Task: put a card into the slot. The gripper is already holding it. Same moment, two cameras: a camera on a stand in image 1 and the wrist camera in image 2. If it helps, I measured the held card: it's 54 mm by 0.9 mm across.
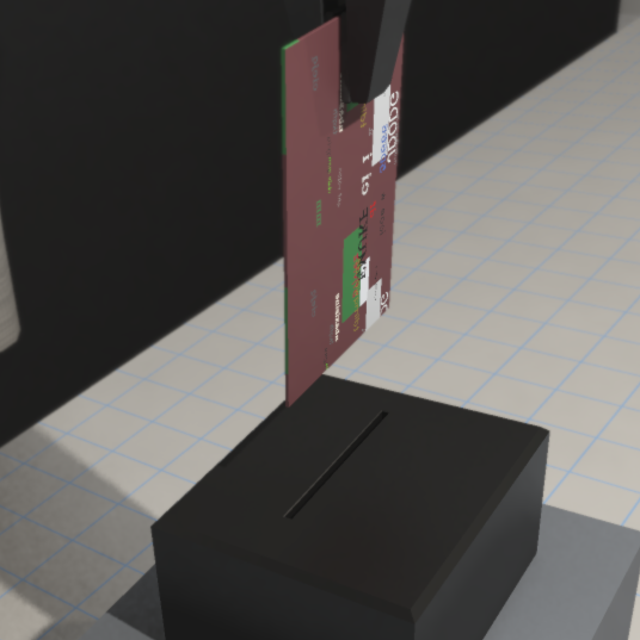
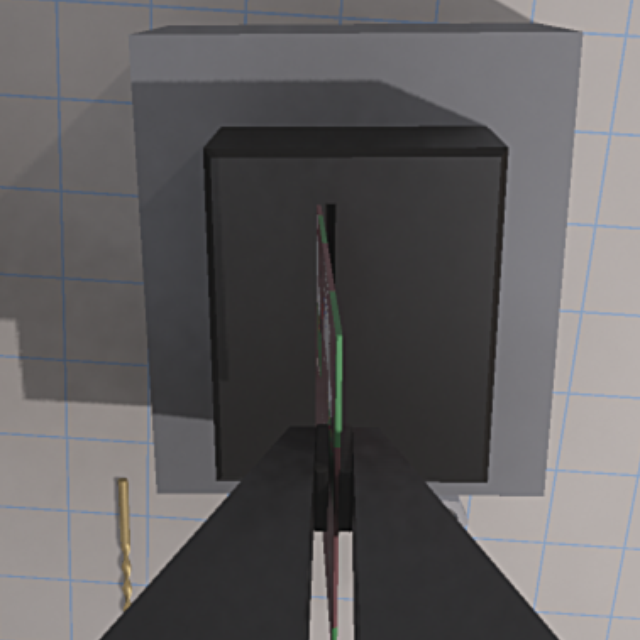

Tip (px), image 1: (340, 354)
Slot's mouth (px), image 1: (339, 461)
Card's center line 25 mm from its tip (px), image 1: (342, 268)
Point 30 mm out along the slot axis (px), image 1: (338, 363)
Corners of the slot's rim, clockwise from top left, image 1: (381, 411), (388, 412), (292, 517), (285, 515)
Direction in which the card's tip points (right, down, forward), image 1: [0.10, 0.82, 0.57]
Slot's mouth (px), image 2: (330, 317)
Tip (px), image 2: (318, 327)
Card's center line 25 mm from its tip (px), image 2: (322, 366)
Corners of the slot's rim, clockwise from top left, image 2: (326, 206), (334, 206), (333, 420), (325, 420)
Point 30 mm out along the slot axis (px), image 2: (328, 354)
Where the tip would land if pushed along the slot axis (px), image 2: (320, 294)
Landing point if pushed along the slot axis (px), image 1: (341, 447)

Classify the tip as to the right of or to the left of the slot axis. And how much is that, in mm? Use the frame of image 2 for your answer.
2.7 mm left

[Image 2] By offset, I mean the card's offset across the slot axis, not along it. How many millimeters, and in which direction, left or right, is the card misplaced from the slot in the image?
2.7 mm, left

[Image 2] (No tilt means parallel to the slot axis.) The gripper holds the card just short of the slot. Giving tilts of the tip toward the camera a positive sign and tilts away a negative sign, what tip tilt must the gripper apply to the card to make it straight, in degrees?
-2°

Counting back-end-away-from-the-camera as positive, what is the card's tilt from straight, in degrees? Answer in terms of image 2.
2 degrees

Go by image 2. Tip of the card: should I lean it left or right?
Right.

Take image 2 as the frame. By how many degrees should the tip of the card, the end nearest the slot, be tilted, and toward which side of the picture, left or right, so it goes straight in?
3° to the right

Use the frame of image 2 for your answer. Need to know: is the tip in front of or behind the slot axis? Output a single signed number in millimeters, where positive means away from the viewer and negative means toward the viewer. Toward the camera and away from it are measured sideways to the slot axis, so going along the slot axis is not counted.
-5.7

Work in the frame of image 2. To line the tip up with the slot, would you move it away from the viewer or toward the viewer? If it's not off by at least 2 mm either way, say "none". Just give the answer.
Away

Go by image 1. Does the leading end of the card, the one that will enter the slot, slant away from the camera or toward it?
away

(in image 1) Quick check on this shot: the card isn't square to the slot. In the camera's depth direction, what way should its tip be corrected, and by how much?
Toward the camera, 3°

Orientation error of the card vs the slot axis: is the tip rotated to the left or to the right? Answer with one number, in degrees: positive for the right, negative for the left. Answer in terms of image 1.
-2
